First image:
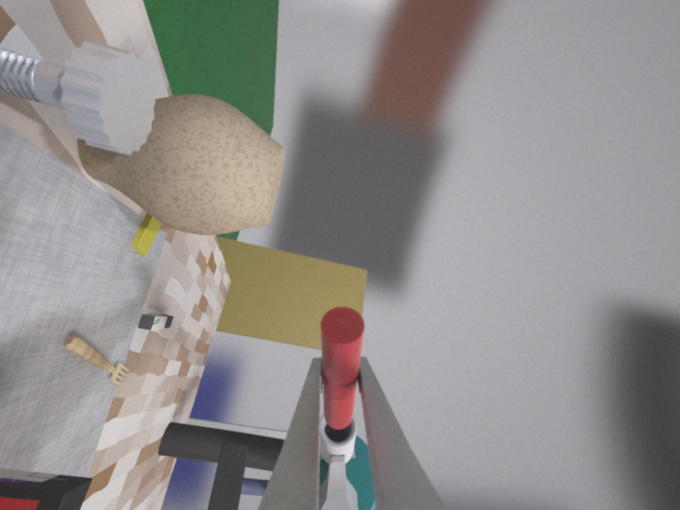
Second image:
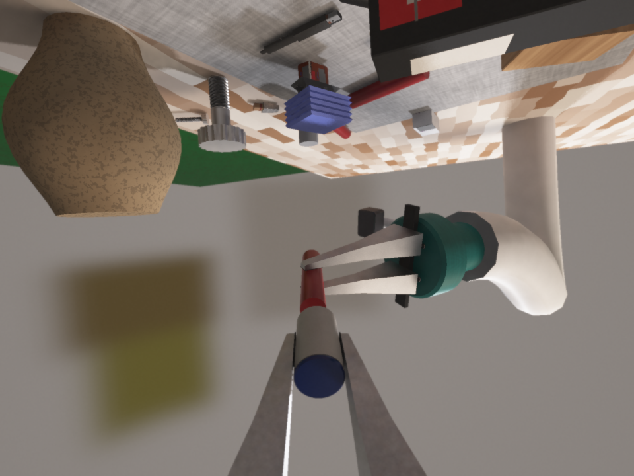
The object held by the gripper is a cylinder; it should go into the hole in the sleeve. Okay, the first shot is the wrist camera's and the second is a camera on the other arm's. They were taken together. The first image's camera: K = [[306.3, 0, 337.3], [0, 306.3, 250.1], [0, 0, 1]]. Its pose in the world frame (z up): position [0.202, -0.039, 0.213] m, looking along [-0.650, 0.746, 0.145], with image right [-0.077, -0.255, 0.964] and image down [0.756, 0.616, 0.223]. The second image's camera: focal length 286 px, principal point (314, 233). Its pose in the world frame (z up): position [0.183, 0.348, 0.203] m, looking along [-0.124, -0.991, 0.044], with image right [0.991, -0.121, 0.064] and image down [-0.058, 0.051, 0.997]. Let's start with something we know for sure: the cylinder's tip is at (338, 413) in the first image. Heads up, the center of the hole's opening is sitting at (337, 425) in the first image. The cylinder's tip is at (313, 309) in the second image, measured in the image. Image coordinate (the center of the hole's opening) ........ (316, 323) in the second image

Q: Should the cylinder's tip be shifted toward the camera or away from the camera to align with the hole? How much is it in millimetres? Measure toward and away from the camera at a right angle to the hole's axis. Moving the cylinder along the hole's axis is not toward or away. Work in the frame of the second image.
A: Away, 0.1 mm
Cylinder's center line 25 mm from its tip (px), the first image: (339, 395)
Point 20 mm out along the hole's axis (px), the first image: (338, 413)
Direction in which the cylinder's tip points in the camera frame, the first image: [-0.02, 0.74, 0.67]
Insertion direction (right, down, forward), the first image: [-0.02, 0.74, 0.67]
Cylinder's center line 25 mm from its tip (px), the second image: (312, 291)
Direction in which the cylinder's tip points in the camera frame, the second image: [0.02, 0.29, -0.96]
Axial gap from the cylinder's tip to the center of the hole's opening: 15.6 mm
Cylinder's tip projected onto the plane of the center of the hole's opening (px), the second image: (313, 323)
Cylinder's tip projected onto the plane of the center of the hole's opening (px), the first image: (337, 422)
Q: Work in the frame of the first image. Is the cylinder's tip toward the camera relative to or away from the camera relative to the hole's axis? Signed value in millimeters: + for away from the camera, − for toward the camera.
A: 1.8
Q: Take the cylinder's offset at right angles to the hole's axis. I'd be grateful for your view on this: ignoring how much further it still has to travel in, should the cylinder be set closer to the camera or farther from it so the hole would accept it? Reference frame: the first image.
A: closer
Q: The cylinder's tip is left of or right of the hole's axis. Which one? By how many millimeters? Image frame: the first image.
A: Left, 0.1 mm
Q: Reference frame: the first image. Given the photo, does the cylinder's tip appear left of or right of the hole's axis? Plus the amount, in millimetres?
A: Left, 0.1 mm
